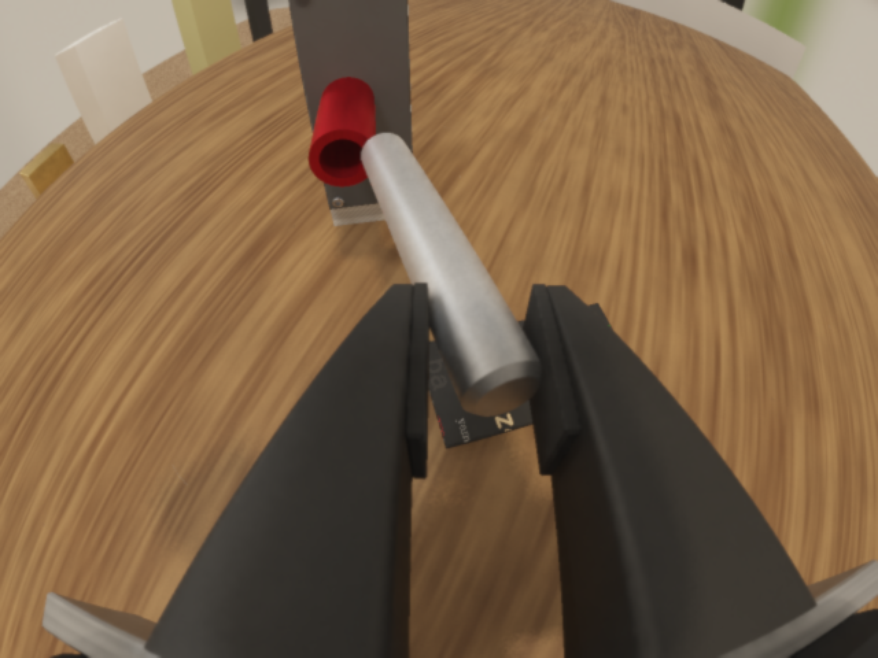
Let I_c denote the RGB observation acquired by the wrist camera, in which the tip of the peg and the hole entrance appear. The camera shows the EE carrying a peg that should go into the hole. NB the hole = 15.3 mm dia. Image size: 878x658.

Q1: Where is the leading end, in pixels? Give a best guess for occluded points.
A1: (383, 152)
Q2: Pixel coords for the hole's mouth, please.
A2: (342, 159)
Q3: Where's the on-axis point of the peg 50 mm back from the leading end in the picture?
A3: (431, 244)
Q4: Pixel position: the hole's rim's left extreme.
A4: (319, 160)
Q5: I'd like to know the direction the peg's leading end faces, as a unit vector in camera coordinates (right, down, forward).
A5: [-0.32, -0.74, 0.60]
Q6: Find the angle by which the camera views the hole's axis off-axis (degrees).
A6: 32°
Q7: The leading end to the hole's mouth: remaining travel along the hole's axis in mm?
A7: 2.4 mm
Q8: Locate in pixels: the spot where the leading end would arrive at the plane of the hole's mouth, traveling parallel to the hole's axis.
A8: (382, 148)
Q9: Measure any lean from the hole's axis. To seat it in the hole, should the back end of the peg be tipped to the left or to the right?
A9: left
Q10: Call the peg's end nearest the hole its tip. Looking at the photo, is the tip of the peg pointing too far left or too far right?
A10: It's pointing too far left.
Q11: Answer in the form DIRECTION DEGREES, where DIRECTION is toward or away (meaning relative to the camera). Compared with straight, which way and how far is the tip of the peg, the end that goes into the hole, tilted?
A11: away 7
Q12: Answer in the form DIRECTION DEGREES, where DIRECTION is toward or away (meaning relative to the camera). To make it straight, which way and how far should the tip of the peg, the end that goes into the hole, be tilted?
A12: toward 7
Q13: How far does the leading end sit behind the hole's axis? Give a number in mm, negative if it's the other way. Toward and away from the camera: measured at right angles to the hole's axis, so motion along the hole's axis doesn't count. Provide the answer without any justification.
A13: -3.9
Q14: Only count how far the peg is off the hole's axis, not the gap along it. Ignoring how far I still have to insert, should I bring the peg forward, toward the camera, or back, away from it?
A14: I should bring it back.
